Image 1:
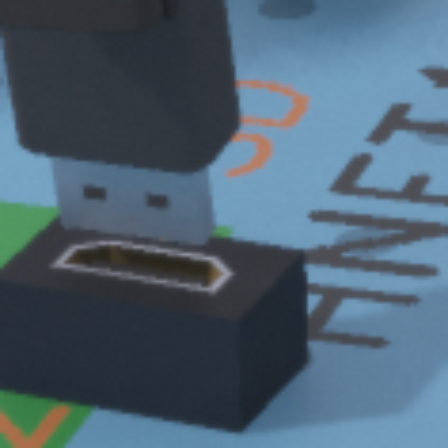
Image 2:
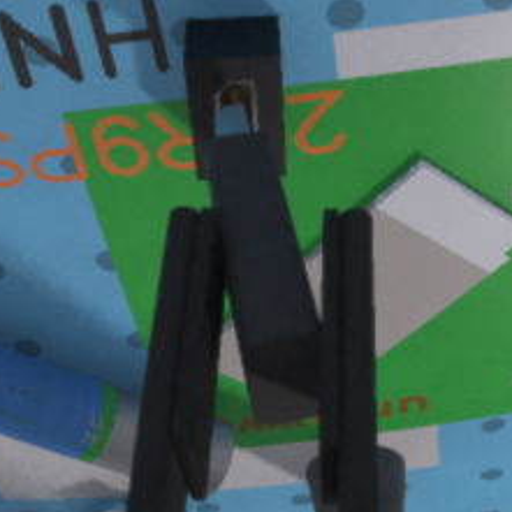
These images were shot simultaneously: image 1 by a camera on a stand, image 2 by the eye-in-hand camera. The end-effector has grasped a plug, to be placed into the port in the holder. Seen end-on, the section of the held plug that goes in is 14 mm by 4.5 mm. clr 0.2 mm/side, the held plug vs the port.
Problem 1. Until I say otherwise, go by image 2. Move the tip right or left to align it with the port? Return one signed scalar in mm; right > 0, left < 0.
0.9
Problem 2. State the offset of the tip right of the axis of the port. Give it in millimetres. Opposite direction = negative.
-0.9
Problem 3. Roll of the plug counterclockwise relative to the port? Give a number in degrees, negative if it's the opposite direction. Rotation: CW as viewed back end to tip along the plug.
0
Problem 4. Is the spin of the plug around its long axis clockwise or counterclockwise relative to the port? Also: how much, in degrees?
0 deg
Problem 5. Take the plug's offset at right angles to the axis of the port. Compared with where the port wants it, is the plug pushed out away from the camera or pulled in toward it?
Pushed out
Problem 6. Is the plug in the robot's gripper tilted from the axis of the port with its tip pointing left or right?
left
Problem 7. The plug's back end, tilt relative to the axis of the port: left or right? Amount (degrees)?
right, 8 deg
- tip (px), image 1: (142, 224)
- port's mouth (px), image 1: (147, 264)
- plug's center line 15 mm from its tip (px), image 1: (121, 78)
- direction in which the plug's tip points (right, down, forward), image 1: [0.19, 0.78, 0.60]
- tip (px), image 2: (231, 139)
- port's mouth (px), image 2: (237, 121)
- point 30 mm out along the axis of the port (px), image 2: (238, 263)
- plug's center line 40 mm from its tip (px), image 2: (279, 346)
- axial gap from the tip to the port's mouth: 3.3 mm
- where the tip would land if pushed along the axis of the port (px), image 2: (231, 125)
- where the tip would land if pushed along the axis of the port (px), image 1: (144, 258)
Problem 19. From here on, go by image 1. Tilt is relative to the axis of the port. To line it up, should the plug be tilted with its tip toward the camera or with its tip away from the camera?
Tilt it 7° with its tip toward the camera.
